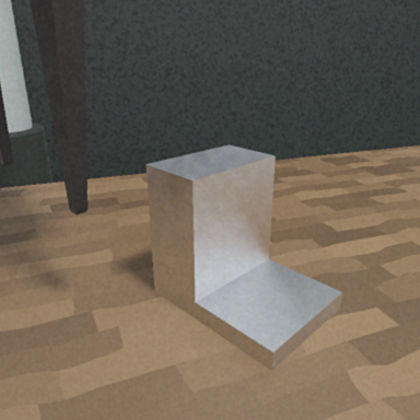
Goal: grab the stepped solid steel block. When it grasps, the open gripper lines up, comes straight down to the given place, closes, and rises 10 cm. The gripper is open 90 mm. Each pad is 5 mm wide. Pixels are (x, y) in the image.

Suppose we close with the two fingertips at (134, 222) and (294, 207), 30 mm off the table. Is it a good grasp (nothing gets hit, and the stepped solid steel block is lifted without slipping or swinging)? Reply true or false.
false
